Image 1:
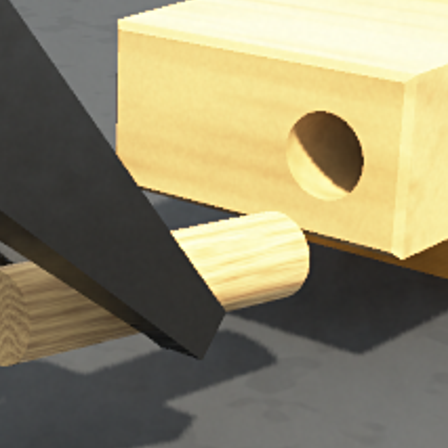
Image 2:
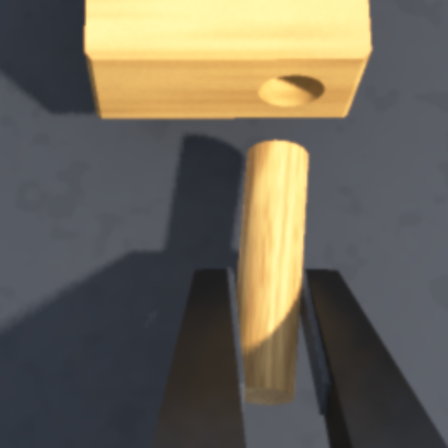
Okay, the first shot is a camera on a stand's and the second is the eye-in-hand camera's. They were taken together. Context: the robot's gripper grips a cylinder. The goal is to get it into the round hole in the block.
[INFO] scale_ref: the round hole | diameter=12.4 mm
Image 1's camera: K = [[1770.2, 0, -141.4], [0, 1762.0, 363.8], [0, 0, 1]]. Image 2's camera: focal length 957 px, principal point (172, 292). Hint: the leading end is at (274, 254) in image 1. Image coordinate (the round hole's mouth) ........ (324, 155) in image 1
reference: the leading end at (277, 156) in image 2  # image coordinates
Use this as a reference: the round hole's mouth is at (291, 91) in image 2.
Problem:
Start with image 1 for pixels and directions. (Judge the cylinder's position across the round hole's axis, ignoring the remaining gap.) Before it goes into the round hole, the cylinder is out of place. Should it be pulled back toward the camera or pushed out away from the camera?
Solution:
Pulled back

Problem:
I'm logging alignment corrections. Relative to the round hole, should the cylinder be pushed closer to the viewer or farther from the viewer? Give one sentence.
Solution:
It should be pushed closer to the viewer.

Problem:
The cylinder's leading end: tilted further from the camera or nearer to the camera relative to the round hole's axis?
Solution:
nearer

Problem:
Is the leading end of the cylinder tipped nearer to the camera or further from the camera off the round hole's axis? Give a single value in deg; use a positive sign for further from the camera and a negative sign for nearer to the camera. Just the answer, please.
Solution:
-2

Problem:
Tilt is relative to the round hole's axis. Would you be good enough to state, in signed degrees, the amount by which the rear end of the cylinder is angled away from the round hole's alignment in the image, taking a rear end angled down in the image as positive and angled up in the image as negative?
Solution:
-7°

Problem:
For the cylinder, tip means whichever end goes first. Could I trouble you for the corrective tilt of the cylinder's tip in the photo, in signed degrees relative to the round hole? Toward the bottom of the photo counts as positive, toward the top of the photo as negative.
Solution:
-7°

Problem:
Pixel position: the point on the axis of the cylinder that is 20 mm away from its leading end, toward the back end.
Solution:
(170, 278)

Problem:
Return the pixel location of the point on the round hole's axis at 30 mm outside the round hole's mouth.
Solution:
(182, 210)

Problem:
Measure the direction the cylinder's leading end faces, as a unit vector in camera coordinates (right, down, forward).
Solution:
[0.81, -0.19, 0.55]

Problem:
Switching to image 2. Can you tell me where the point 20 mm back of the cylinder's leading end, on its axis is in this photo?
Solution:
(271, 247)

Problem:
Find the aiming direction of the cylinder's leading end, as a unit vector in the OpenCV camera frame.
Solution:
[0.10, -0.93, 0.35]

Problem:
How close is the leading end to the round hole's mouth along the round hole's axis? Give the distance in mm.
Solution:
8 mm

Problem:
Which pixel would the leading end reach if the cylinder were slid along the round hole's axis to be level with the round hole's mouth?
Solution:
(276, 120)

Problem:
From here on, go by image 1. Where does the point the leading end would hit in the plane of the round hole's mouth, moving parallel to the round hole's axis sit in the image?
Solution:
(308, 240)
